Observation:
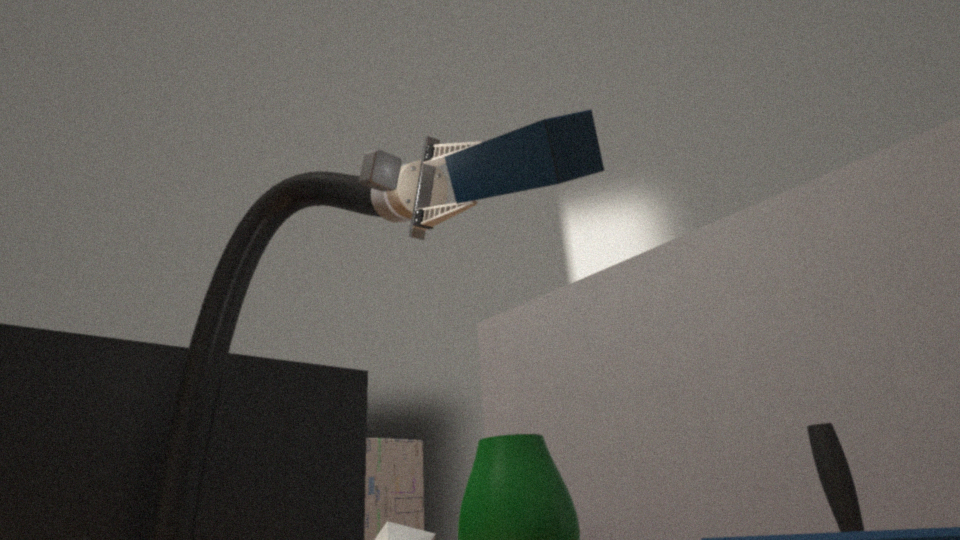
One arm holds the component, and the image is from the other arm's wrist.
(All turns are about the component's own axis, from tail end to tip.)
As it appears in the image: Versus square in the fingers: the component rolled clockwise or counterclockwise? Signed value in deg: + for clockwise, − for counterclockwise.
-27
